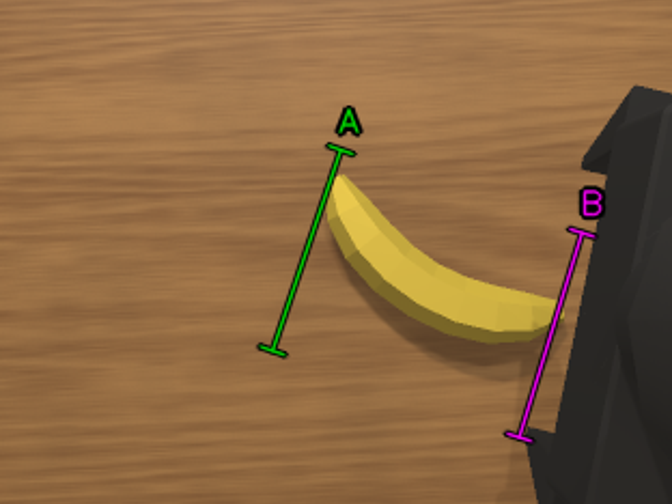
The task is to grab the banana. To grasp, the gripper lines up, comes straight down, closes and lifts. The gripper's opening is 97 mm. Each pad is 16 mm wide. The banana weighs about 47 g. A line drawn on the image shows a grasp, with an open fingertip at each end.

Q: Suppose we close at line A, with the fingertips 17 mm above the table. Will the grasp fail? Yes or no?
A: Yes
